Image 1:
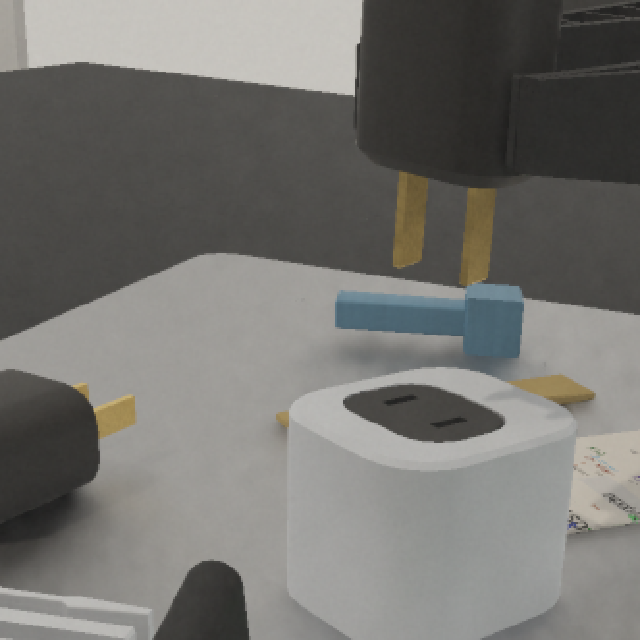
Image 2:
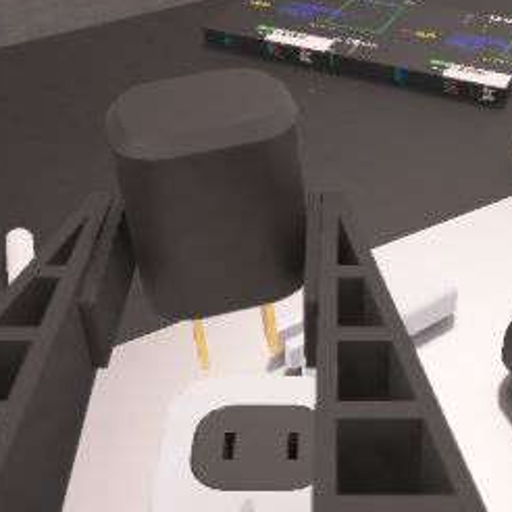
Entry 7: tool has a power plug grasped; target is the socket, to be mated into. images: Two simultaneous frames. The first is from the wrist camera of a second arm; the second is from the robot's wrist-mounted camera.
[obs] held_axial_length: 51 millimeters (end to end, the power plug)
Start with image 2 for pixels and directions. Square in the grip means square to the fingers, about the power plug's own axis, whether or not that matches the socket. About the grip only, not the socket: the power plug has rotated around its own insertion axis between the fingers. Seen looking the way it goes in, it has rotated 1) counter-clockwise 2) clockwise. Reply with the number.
1
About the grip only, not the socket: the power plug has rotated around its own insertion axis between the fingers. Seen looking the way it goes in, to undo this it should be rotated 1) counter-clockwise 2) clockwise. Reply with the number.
2
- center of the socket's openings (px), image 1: (424, 411)
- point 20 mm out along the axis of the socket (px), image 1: (430, 297)
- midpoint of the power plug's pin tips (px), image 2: (237, 351)
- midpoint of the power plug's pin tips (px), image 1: (439, 273)
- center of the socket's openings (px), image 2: (260, 445)
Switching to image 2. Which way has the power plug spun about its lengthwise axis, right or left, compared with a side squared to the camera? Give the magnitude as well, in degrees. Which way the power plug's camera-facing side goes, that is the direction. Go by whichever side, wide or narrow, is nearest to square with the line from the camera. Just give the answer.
right, 5 degrees
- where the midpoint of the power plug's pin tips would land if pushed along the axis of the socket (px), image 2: (246, 441)
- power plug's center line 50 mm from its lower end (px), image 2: (200, 108)
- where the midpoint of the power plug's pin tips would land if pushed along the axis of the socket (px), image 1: (431, 417)
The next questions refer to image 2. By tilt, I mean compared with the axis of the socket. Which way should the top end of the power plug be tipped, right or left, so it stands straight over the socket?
It should be tipped right.
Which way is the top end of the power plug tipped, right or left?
It's tipped left.
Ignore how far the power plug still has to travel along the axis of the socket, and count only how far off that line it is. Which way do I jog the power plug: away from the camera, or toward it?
toward
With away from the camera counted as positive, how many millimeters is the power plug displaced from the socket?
1.4 mm
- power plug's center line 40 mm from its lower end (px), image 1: (462, 11)
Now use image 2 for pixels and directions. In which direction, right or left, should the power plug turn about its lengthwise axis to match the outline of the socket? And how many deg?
left, 16 degrees
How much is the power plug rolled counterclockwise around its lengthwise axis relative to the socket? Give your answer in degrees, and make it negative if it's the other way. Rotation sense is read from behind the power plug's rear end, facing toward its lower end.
+16
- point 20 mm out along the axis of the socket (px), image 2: (255, 373)
